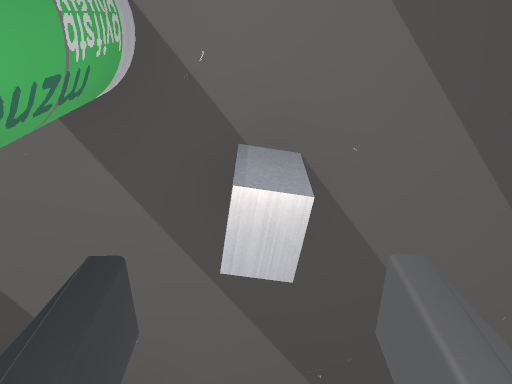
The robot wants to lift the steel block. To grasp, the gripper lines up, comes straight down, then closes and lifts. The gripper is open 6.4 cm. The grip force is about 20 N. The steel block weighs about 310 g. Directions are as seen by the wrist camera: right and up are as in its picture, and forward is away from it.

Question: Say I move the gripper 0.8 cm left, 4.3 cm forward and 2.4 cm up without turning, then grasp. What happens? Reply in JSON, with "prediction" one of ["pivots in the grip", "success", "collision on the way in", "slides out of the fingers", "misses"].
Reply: {"prediction": "success"}

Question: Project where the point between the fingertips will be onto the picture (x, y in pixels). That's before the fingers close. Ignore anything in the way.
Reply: (236, 200)

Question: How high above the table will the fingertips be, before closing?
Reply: 2.6 cm

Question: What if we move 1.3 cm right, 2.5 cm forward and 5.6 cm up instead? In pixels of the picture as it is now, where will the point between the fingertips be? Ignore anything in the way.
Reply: (295, 102)

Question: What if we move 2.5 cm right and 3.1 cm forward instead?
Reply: (330, 271)

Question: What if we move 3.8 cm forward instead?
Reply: (256, 267)
